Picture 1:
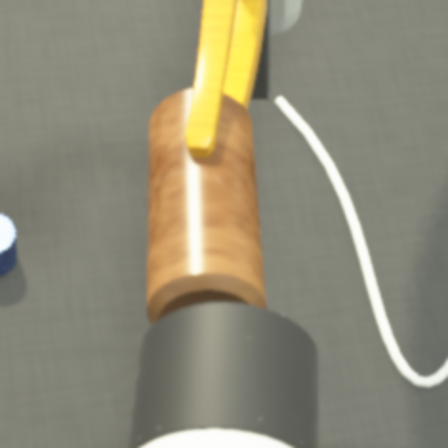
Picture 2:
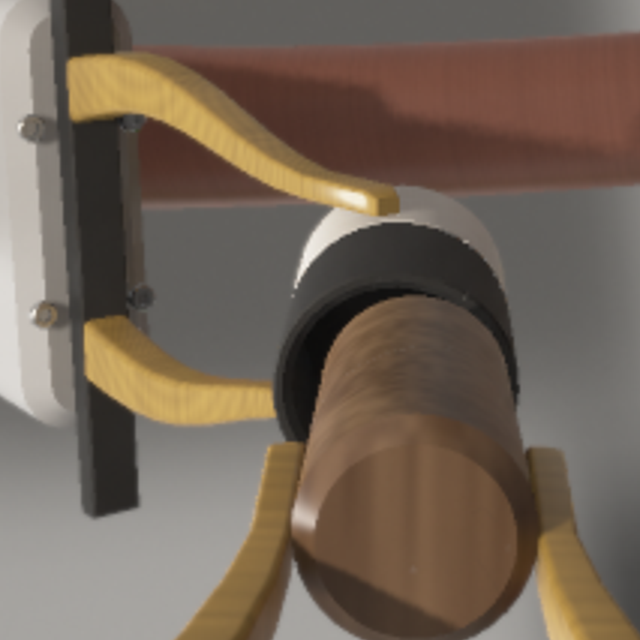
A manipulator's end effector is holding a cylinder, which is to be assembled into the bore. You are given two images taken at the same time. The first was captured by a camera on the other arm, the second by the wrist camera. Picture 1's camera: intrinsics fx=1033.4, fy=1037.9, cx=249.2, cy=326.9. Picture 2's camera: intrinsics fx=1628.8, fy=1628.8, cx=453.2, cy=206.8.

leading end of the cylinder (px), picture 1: (207, 320)
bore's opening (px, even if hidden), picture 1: (229, 356)
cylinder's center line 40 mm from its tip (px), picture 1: (201, 159)
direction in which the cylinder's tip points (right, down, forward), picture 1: [0.05, 0.79, -0.61]
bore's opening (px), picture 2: (395, 390)
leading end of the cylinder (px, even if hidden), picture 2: (415, 382)
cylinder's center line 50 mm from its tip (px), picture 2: (415, 540)
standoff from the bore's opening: 9 mm
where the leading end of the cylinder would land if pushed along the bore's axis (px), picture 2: (416, 355)
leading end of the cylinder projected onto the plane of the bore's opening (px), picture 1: (203, 364)
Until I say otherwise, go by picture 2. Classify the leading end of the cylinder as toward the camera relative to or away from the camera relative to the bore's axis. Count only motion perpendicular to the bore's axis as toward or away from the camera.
toward
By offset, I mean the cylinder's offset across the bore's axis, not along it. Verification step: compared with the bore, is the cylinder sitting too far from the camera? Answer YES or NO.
NO
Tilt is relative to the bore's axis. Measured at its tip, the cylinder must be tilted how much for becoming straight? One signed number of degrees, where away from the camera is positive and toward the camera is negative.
-5°
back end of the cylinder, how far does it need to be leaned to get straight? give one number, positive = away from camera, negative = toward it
+5°
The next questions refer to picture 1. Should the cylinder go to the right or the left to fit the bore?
It should go to the right.
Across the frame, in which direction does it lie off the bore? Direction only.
left
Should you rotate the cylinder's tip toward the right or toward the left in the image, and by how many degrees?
Toward the left, 5°
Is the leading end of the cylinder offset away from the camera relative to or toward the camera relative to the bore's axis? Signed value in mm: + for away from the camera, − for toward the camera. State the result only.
3
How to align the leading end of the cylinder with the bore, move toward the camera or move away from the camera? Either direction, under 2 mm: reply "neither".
toward
